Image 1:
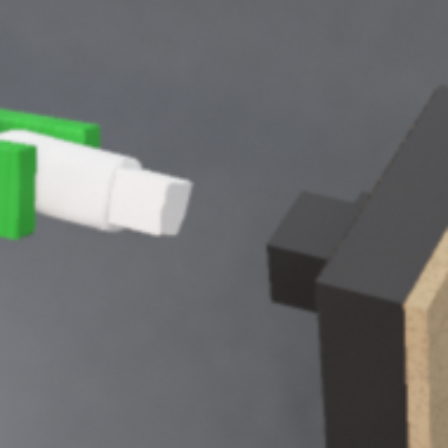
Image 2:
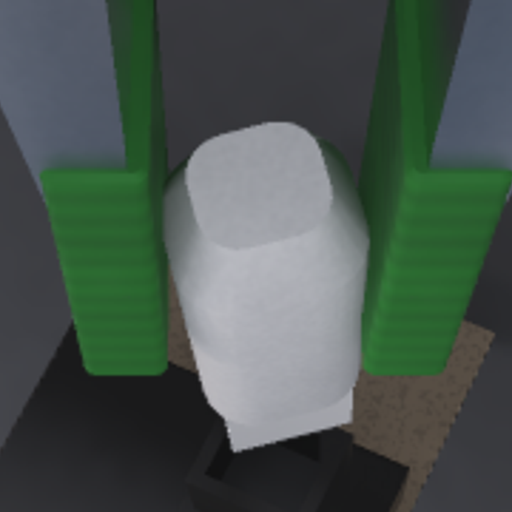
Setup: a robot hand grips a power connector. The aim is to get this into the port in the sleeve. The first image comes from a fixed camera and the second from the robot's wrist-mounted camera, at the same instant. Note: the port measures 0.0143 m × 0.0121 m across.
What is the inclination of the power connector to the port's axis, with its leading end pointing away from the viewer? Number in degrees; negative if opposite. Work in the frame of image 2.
+0.8
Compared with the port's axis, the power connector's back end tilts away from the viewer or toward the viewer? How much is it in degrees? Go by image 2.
Toward, 0.8 degrees
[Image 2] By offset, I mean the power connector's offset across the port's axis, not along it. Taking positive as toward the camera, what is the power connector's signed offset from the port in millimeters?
+1.5 mm
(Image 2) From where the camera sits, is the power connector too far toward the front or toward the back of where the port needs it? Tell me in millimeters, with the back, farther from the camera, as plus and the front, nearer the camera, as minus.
-1.5 mm
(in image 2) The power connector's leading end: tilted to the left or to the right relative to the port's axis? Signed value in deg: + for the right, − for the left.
+0.8
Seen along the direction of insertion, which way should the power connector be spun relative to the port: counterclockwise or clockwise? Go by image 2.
It should be spun clockwise.
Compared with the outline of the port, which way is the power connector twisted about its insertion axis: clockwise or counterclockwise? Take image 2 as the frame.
It's twisted counterclockwise.
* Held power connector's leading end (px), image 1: (174, 208)
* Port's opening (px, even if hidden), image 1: (286, 245)
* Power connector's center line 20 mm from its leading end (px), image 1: (92, 187)
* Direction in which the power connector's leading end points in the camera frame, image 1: [0.95, 0.21, -0.24]
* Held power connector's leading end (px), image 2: (279, 391)
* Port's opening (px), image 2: (269, 457)
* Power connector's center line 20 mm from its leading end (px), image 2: (272, 320)
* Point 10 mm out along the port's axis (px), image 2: (267, 433)
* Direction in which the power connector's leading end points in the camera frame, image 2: [0.08, 0.24, 0.97]
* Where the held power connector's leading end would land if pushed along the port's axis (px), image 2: (284, 466)
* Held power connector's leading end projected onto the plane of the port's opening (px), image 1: (291, 237)
